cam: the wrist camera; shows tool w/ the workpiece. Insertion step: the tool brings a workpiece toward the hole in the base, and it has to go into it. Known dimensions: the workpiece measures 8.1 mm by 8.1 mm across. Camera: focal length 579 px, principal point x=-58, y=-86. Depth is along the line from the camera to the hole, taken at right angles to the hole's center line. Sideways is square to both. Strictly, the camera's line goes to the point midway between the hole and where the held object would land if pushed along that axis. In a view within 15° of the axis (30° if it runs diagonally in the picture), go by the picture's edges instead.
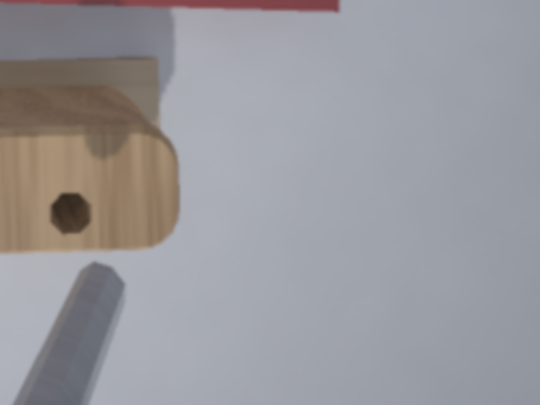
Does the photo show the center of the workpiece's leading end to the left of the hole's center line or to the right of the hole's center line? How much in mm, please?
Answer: 0.2 mm right

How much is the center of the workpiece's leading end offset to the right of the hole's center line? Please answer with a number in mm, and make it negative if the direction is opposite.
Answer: 0.2

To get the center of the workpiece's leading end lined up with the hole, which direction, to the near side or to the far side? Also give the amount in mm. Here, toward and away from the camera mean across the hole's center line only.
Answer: 1.5 mm to the near side

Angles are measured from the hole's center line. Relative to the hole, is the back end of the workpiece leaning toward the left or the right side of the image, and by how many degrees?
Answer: Toward the left side, 28 degrees

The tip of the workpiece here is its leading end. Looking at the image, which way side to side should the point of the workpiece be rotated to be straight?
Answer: Left

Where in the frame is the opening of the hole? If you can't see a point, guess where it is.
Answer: x=70, y=213

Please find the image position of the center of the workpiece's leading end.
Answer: x=102, y=285

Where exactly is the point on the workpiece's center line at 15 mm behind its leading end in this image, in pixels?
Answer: x=78, y=341

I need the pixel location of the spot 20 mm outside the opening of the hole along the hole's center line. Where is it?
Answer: x=94, y=269

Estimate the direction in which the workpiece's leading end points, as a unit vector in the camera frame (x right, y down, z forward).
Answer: [0.49, -0.03, 0.87]

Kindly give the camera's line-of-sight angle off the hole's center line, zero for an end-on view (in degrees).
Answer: 30

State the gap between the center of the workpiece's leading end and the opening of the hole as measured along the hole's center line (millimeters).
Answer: 22.7

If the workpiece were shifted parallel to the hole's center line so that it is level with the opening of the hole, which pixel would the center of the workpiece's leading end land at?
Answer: x=74, y=219

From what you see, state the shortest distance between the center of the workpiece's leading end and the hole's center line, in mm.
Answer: 1.5
